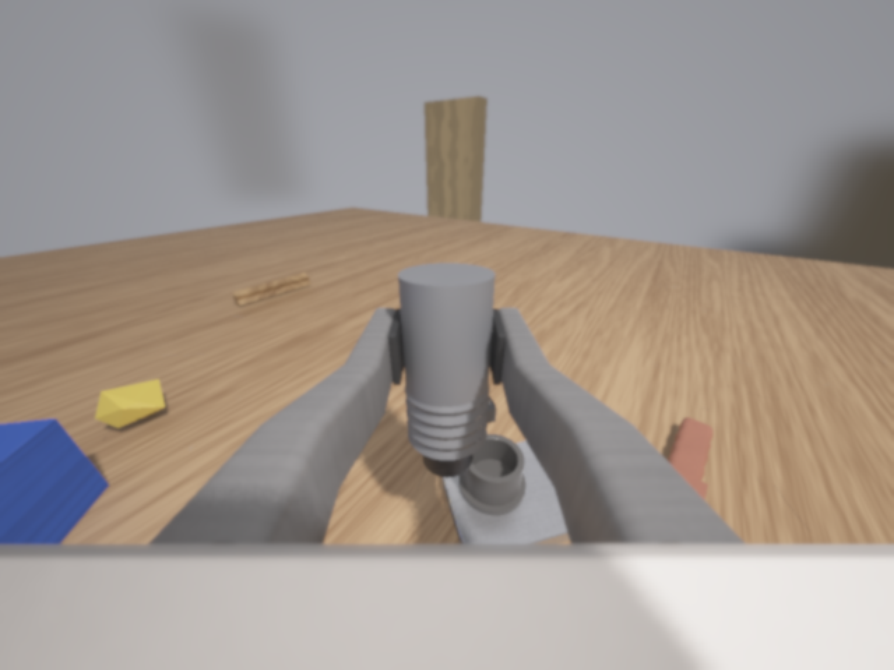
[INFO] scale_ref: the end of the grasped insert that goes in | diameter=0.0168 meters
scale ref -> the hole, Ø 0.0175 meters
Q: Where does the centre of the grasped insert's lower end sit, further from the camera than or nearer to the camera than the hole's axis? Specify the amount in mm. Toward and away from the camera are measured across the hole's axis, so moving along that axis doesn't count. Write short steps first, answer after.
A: Lower end at [447, 458], hole at [494, 456]
Gap along the axis ≈ 9.7 mm
Pushed straight in, it lands at [447, 477]
Its miss has a component of 25.2 px nearer to the camera
Scale that way ≈ 2.32 px/mm
Offset = 25.2 / 2.32 = 10.9 mm
=> Nearer, 10.9 mm
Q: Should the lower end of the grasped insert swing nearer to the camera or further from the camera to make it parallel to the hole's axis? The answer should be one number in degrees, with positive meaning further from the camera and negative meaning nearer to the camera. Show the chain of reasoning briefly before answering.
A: Lower end at [447, 458]
50 mm back along its center line: [446, 320]
If it were straight, that would be at [447, 326]
The difference has a component of 7.3 px further from the camera
At about 1.75 px/mm, that's 7.3 / 1.75 = 4.2 mm
Its top leans asin(4.2 / 50) = 5° that way, so its lower end points nearer to the camera
=> 5
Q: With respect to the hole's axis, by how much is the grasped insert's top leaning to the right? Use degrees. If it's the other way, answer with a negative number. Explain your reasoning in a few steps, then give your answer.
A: Lower end at [447, 458]
50 mm back along its center line: [446, 320]
If it were straight, that would be at [447, 326]
The difference has a component of 2.5 px to the left
At about 3.74 px/mm, that's 2.5 / 3.74 = 0.7 mm
Its top leans asin(0.7 / 50) = 1° that way, so its lower end points to the right
=> -1
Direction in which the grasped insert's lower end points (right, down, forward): [0.01, 0.91, 0.41]
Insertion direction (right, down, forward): [0.00, 0.87, 0.49]
